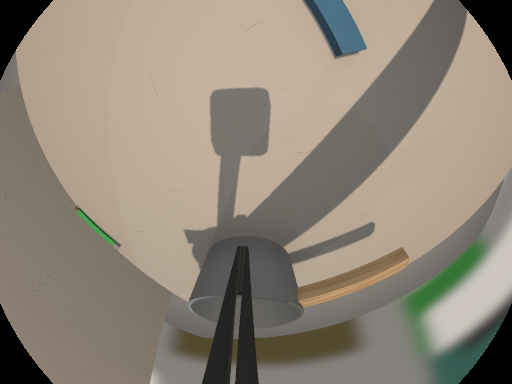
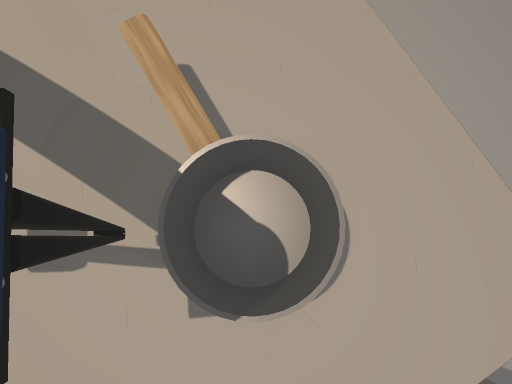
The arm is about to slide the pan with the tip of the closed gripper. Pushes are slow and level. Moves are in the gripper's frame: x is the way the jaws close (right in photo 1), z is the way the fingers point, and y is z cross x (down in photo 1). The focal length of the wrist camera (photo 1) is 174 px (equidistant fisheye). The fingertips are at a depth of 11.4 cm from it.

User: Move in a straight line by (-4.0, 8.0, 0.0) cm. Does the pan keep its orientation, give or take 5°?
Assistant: No.
